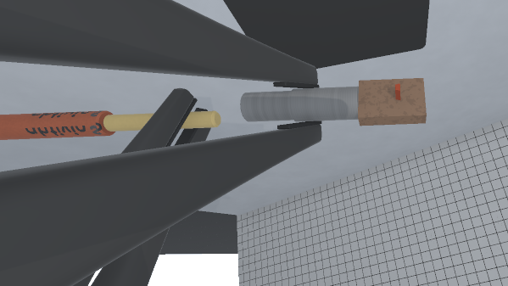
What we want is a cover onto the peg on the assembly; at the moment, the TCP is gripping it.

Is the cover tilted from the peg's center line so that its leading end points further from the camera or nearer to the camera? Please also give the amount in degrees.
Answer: further, 1 degree
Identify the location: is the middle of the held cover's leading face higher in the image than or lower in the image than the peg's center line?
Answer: higher
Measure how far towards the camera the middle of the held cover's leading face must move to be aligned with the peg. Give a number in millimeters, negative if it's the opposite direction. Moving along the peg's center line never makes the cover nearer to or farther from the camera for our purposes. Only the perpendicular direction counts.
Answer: -6
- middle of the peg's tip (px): (217, 119)
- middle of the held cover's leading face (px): (247, 107)
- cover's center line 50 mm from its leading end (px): (390, 101)
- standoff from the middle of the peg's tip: 13 mm
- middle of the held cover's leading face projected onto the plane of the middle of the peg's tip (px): (208, 108)
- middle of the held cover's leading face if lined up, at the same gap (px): (254, 117)
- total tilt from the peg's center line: 1 degree
